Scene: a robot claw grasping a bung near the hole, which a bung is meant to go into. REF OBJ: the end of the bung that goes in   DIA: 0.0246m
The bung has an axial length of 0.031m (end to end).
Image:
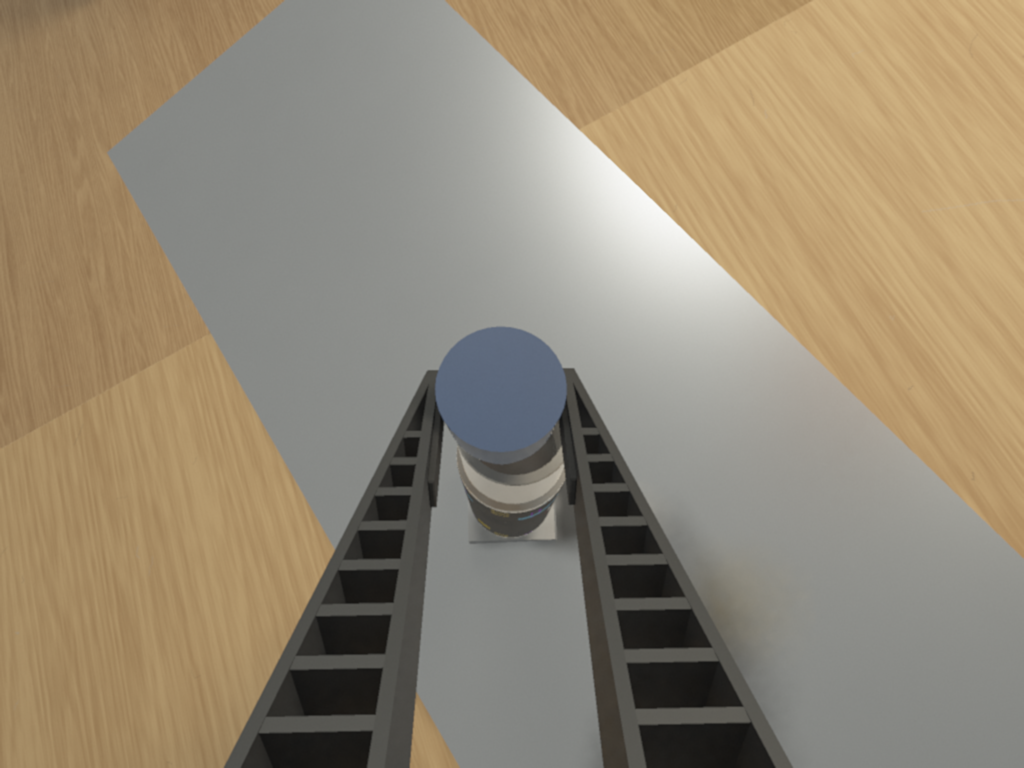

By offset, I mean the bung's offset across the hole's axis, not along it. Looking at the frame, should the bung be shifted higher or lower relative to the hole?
Higher
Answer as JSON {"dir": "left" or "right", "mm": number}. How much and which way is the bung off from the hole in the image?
{"dir": "left", "mm": 3}
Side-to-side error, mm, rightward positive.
-3 mm
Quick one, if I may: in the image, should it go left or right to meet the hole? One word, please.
right
